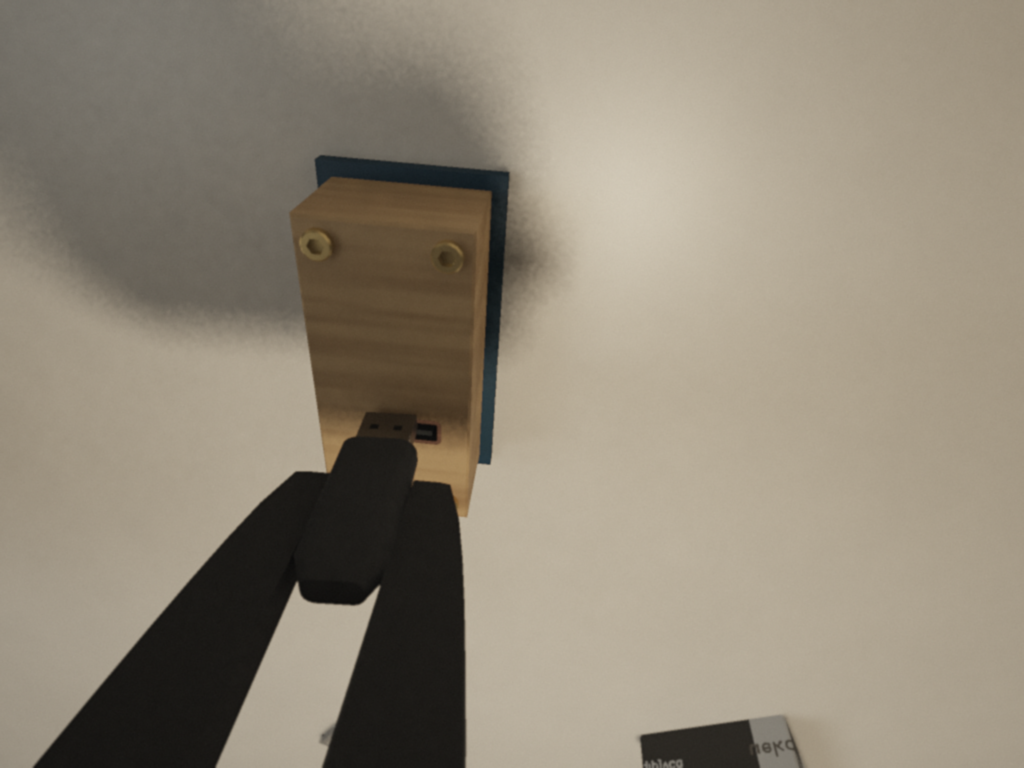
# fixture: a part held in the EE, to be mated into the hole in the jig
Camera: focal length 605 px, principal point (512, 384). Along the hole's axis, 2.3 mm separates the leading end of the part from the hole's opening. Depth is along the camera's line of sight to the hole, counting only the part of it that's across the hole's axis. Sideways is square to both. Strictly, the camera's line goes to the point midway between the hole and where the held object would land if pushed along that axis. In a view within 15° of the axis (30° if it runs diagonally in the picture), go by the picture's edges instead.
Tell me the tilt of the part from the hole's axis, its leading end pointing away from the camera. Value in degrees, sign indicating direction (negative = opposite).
2

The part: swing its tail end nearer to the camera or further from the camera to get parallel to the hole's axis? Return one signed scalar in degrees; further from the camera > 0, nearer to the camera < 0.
2

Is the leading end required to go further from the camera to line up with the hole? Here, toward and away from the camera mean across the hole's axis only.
yes

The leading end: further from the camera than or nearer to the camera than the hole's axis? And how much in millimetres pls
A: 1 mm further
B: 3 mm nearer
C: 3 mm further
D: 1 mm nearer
B

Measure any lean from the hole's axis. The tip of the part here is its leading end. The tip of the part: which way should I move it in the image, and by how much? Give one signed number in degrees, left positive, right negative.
-2°

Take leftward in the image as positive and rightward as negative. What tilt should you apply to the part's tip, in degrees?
-2°

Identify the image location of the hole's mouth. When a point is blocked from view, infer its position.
(411, 430)

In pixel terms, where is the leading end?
(392, 420)

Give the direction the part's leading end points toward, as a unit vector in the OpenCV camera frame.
[0.04, -0.54, 0.84]

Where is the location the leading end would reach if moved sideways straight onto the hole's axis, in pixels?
(409, 436)

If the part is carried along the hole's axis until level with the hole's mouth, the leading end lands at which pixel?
(394, 414)

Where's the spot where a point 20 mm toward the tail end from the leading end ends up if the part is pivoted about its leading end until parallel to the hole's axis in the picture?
(368, 478)

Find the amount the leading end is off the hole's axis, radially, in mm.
6 mm
